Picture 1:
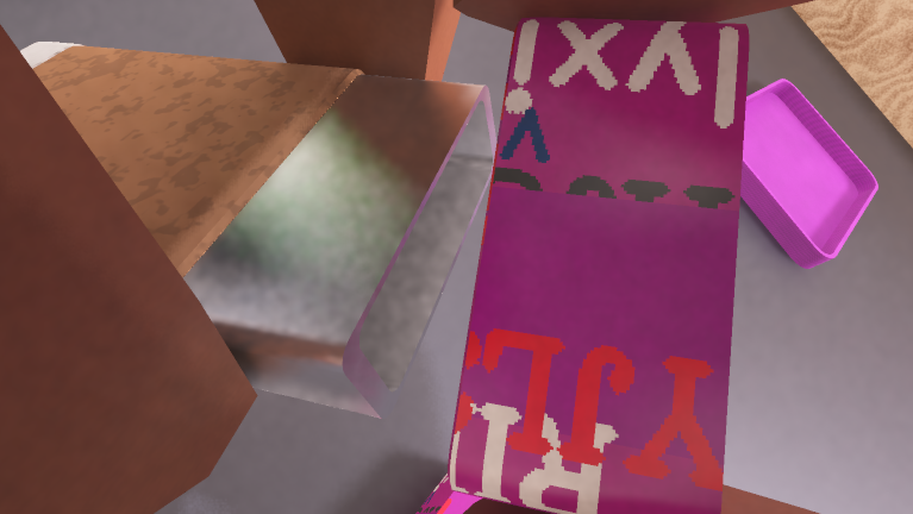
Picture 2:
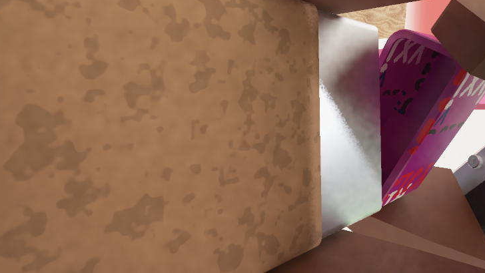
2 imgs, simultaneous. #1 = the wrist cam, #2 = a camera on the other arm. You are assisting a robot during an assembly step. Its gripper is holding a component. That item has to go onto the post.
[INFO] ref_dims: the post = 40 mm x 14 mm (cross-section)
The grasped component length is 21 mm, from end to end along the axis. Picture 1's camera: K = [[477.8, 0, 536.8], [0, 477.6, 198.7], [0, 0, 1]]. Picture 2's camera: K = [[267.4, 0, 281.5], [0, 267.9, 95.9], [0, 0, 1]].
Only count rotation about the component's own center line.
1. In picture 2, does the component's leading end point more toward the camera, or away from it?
toward
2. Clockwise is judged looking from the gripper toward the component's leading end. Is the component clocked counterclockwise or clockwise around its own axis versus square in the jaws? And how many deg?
clockwise, 10°
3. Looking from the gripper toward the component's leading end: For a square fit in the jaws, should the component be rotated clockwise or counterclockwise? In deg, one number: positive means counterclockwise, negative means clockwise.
10
